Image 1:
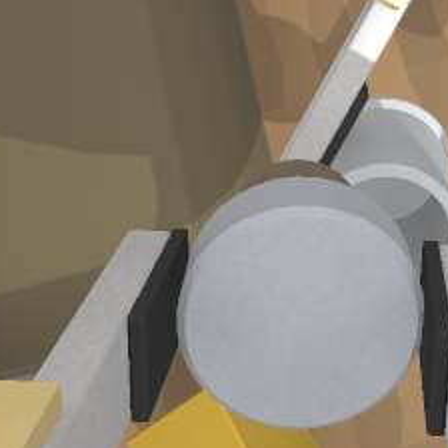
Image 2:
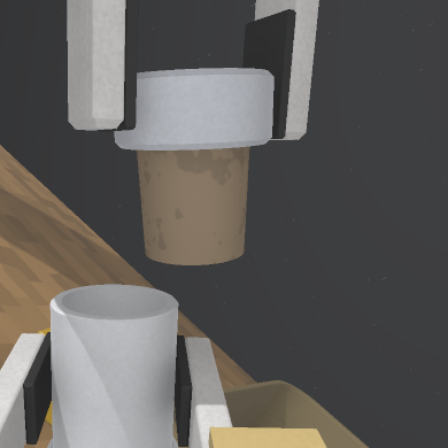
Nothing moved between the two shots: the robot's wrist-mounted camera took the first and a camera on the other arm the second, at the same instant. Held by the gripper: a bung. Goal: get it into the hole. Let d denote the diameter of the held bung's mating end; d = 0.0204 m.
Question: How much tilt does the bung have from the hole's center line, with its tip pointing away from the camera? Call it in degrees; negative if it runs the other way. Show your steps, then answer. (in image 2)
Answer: Tip at (194, 251)
30 mm back along its center line: (191, 88)
If it were straight, that would be at (202, 90)
The difference has a component of 1.9 px closer to the camera
At about 0.83 px/mm, that's 1.9 / 0.83 = 2.3 mm
Its back end leans asin(2.3 / 30) = 4° that way, so its tip points farther from the camera
Answer: +4
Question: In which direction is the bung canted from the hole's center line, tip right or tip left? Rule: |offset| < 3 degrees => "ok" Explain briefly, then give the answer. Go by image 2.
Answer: Tip at (194, 251)
30 mm back along its center line: (191, 88)
If it were straight, that would be at (202, 90)
The difference has a component of 11.5 px left
At about 5.52 px/mm, that's 11.5 / 5.52 = 2.1 mm
Its back end leans asin(2.1 / 30) = 4° that way, so its tip points right
Answer: Right
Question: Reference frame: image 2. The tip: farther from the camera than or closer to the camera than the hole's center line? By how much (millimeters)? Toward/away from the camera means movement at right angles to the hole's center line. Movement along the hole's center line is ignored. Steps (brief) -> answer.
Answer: Image 2: tip at (194, 251), hole at (115, 300)
Image 1: tip at (297, 220), hole at (386, 237)
Let g be the gap along the axis, d the offset away from image 2's camera, and s the offset to the right in image 2
s ≈ 15.5 mm
In image 2 it looks 9.8 mm out along the axis: 0.96 g + 0.28 d - 0.02 s = 9.8
In image 1 it looks -3.0 mm out along the axis: 0.42 g + 0.76 d - 0.49 s = -3.0
Solving: g = 10.5 mm, d = 0.3 mm
Answer: 0.3 mm farther
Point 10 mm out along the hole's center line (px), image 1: (387, 265)
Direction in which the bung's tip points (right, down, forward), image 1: [-0.09, -0.27, 0.96]
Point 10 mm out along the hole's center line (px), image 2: (115, 251)
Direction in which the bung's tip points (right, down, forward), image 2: [0.04, 0.95, 0.31]
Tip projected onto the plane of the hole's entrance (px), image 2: (191, 302)
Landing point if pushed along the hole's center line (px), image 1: (302, 194)
